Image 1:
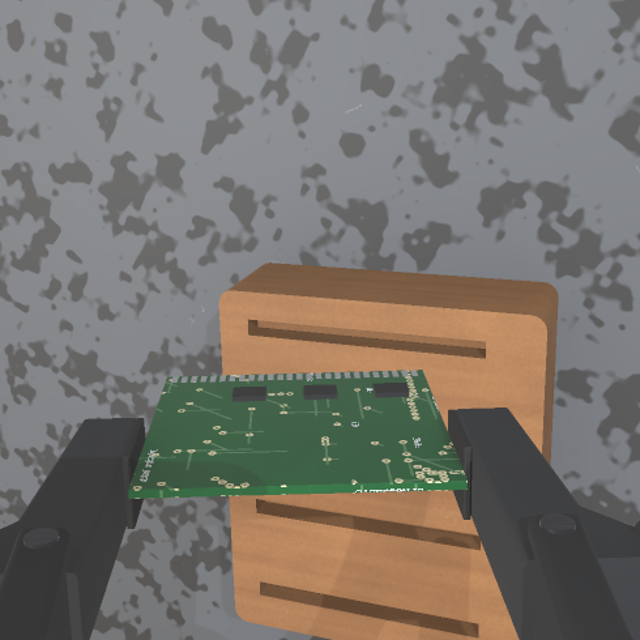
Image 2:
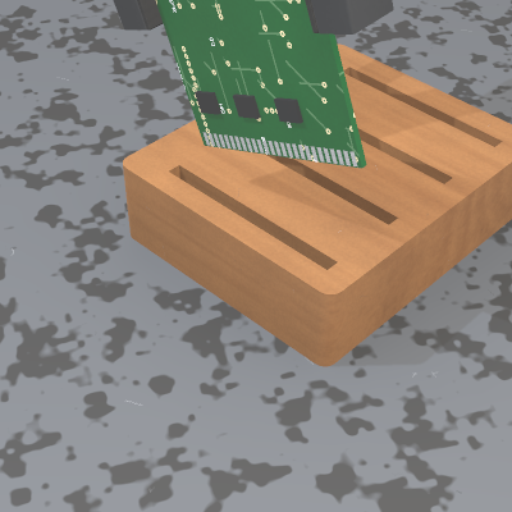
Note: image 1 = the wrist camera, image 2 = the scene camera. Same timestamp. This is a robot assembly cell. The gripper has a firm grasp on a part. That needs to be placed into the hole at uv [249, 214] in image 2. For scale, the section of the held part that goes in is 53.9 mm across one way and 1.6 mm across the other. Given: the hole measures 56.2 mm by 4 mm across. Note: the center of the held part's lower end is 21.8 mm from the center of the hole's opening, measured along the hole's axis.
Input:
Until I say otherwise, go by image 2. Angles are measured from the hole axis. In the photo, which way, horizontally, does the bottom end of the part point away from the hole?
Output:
Right
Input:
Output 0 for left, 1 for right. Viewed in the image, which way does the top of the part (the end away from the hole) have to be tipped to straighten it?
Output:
1
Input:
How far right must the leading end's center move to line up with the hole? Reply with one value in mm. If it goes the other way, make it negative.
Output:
-7.2
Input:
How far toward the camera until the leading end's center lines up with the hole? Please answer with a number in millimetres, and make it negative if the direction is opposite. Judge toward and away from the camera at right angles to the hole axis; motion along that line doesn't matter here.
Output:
-4.5
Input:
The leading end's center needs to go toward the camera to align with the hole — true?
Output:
no
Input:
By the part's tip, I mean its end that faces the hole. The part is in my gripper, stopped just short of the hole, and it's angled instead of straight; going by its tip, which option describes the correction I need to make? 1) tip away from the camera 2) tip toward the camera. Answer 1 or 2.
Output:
1
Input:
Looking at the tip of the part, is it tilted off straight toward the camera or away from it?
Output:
Toward
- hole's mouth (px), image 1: (361, 338)
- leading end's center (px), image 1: (295, 376)
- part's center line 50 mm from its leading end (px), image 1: (297, 484)
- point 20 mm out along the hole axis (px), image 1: (335, 370)
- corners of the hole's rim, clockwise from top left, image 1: (247, 319), (486, 341), (485, 358), (248, 335)
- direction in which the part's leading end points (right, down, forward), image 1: [0.00, -0.23, 0.97]
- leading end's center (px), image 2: (279, 155)
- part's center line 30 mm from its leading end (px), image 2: (243, 32)
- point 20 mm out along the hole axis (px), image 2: (249, 149)
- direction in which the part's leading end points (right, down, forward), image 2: [0.26, 0.82, 0.51]
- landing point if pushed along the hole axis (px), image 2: (277, 226)
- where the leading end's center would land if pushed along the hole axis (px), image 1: (327, 341)
